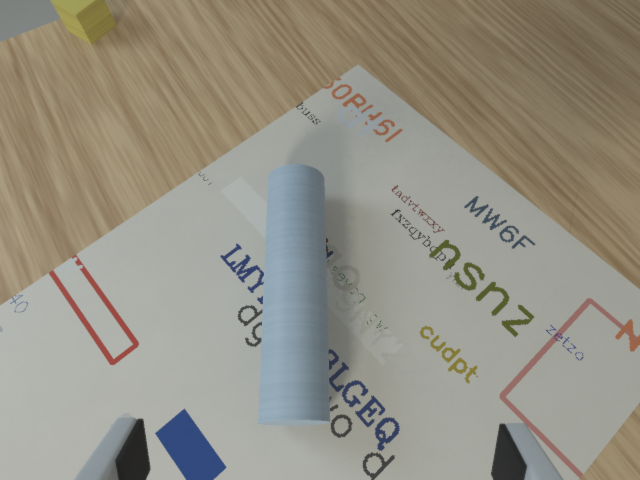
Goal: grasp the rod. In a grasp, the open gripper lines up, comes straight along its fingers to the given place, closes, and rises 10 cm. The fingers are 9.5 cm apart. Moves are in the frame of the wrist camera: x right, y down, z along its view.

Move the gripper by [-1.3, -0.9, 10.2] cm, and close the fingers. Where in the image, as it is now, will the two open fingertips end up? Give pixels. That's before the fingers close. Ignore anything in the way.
[199, 334] and [390, 336]

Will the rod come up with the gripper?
Yes.

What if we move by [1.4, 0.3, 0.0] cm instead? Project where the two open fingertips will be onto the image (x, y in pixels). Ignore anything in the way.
[197, 453] and [544, 458]

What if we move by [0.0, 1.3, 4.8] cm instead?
[195, 421] and [446, 425]

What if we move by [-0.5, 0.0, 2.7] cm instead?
[163, 408] and [449, 412]
